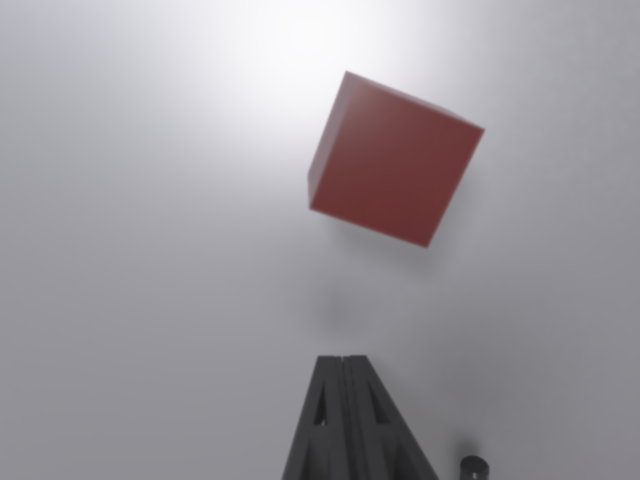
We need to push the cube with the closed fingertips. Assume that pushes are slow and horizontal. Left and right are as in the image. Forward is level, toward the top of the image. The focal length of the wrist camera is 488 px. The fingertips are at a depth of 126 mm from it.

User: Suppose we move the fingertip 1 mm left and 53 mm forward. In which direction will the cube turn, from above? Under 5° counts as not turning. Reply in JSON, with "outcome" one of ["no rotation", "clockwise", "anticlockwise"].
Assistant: {"outcome": "clockwise"}

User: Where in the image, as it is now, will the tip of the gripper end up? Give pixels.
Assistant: (339, 171)

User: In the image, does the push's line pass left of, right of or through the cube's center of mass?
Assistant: Left of it
